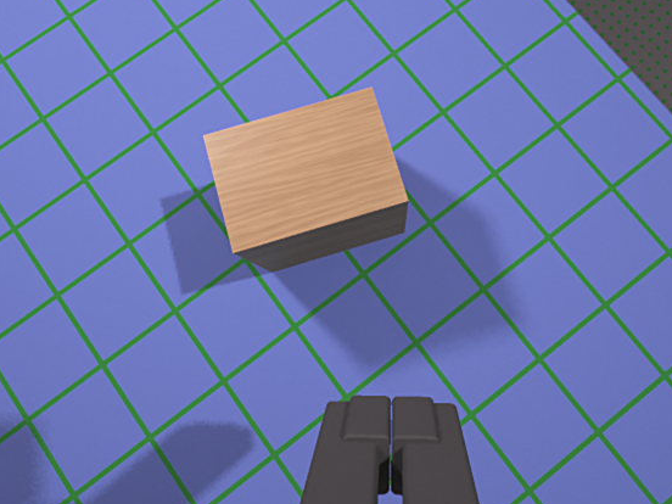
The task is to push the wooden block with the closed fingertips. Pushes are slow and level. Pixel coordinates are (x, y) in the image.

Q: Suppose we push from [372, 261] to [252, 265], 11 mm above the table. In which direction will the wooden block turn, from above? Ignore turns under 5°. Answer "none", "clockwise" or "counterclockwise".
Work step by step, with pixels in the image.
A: In the image, it goes mostly left.
The center of mass is at [316, 190]. Projected to the push's height, it's at [322, 202].
The push's line passes below the center of mass.
Pushing left, below the center of mass, turns it clockwise.
Answer: clockwise
